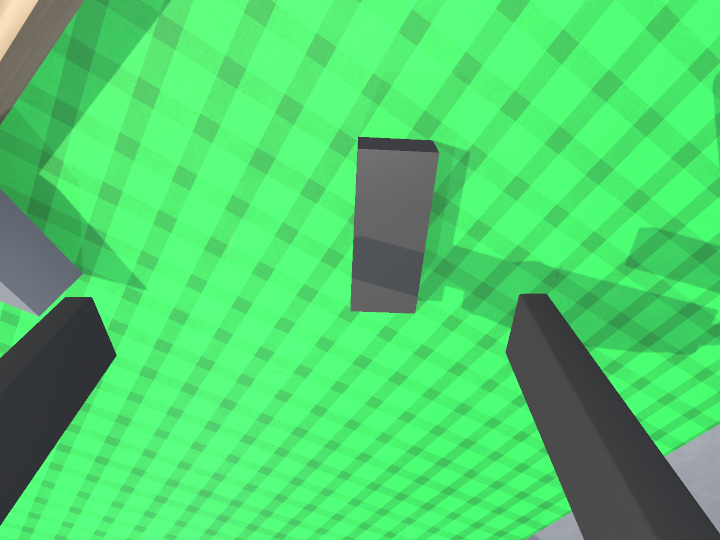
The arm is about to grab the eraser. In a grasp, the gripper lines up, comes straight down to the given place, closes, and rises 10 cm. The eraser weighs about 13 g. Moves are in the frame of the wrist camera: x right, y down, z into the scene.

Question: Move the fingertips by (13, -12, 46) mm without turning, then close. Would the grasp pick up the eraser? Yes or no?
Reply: No

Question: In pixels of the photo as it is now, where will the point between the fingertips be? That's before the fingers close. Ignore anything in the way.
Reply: (370, 267)
